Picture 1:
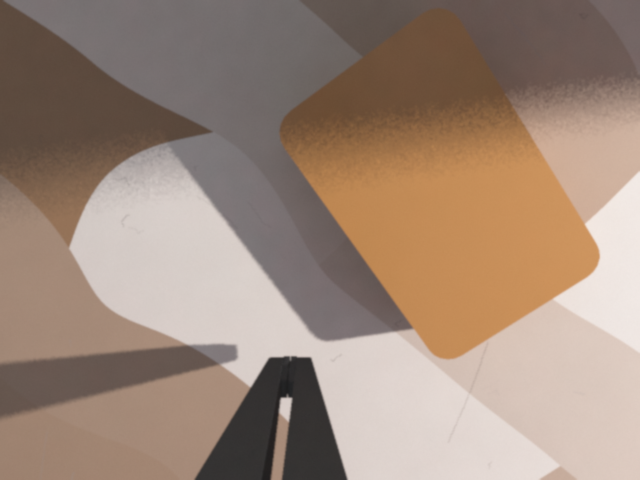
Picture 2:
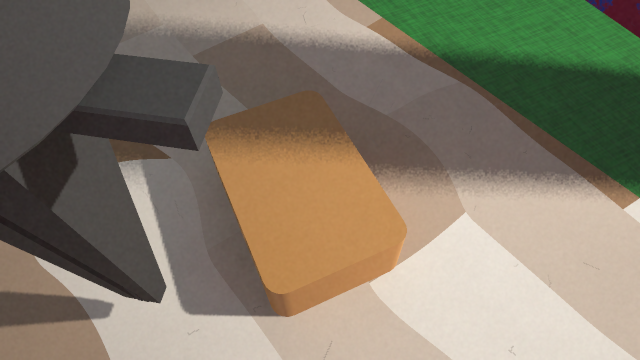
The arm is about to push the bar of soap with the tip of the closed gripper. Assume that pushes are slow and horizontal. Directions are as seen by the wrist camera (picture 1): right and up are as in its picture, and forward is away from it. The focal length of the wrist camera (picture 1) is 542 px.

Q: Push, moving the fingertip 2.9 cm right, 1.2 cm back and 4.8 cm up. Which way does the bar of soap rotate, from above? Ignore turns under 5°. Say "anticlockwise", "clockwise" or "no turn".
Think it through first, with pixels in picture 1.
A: The push goes from (290, 363) to (396, 197).
In picture 1, it goes mostly up.
The center of mass is at (434, 190).
The push's line passes left of the center of mass.
Pushing up, left of the center of mass, turns it clockwise.
Answer: clockwise

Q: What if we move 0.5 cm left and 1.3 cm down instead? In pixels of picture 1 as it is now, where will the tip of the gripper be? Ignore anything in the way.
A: (273, 407)
